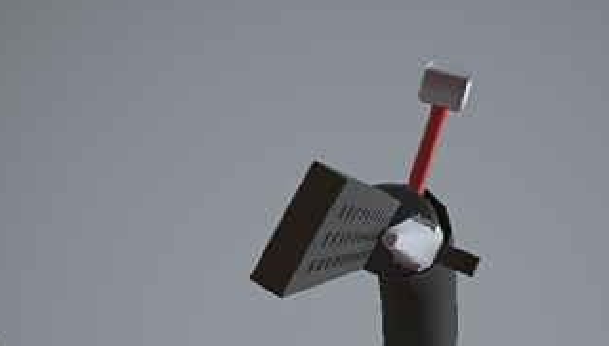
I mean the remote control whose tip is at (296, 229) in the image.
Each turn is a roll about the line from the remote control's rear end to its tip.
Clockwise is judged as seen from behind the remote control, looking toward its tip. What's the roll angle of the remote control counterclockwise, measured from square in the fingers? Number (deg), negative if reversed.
+9
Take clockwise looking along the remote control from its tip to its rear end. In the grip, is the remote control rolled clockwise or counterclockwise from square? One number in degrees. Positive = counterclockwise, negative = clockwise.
-9
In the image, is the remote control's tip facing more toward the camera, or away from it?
Toward
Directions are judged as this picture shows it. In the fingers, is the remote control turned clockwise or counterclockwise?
Clockwise
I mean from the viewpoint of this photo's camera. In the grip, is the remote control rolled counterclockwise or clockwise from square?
Clockwise
